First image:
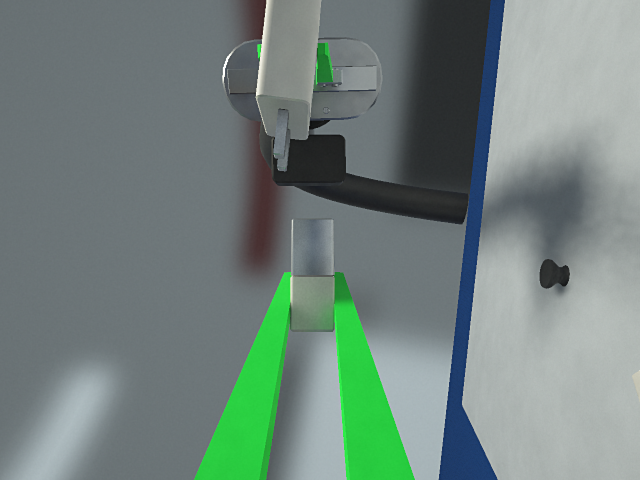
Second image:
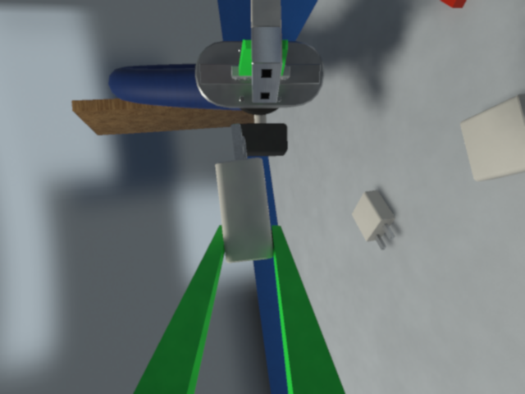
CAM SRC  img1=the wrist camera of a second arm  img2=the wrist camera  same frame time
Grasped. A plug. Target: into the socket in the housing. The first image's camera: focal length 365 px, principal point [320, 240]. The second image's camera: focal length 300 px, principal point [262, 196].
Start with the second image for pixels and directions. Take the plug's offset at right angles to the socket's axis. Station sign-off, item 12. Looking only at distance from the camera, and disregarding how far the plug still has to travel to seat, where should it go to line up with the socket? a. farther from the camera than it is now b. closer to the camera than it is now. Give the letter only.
a
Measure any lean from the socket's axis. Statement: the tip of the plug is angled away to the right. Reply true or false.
false
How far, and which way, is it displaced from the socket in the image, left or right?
14.1 mm left
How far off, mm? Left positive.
14.1 mm
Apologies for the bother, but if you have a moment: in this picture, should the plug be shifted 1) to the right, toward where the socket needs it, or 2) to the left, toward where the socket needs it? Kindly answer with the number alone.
1
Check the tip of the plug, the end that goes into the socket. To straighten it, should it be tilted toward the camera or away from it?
Away from it
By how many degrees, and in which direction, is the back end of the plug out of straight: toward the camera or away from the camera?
6°, away from the camera
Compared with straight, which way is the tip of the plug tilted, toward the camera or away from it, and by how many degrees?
Toward the camera, 6°
